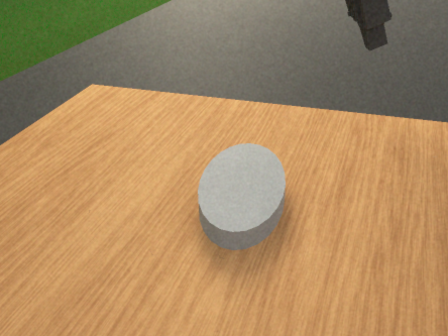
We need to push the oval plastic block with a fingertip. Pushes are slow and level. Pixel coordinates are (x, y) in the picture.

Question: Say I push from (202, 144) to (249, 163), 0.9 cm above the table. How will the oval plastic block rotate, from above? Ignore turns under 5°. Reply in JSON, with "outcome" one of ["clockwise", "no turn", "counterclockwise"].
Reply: {"outcome": "clockwise"}
